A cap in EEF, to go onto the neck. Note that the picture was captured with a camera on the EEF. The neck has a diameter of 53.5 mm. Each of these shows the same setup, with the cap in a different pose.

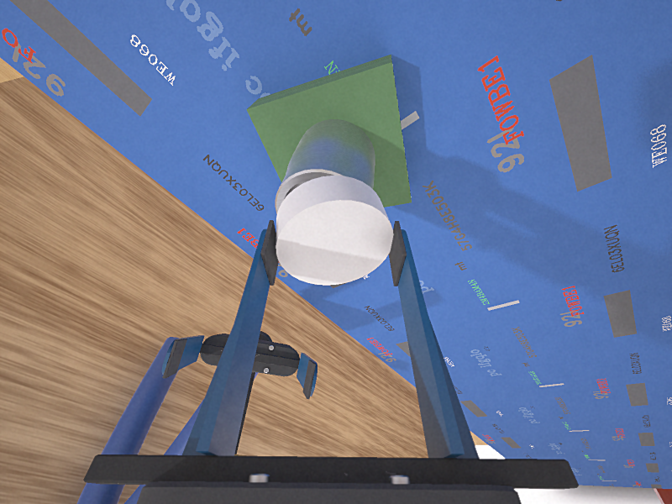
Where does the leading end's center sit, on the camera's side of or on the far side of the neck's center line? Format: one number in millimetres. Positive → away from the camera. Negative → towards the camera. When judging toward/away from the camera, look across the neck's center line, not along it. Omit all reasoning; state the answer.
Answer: -2

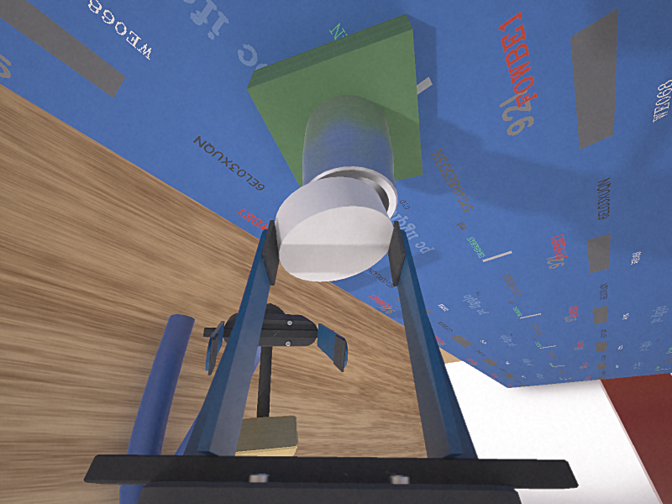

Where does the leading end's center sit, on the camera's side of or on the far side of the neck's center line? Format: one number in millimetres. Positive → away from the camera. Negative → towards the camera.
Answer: 0

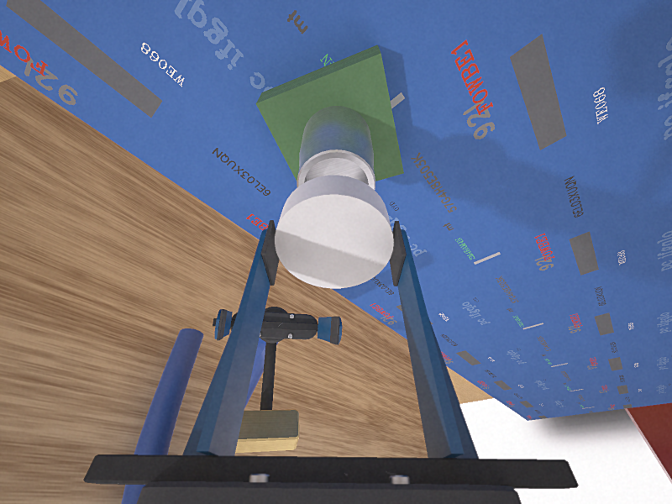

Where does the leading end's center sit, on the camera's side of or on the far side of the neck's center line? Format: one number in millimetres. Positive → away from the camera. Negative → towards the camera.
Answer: -8

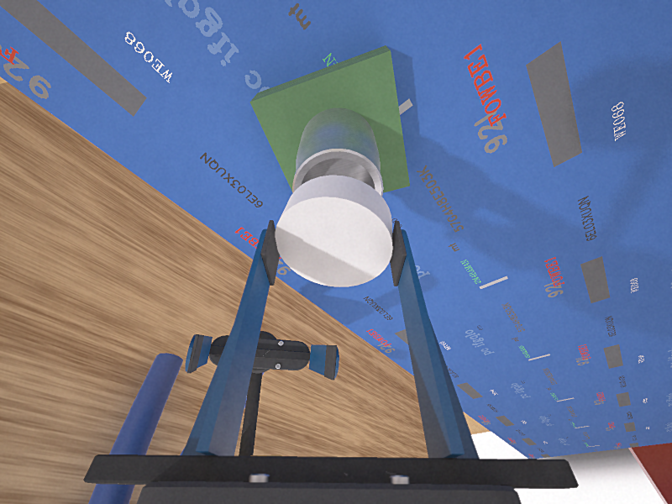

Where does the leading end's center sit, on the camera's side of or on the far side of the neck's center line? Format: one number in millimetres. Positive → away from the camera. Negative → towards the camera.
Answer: 5

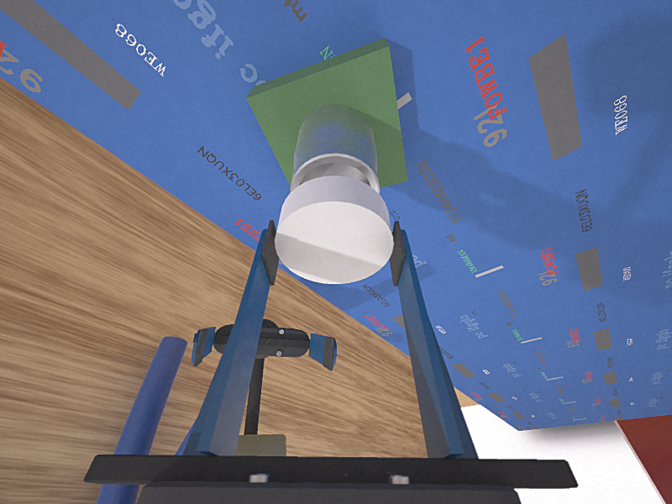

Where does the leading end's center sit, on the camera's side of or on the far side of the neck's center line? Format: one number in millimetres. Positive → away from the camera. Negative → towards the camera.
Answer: 0
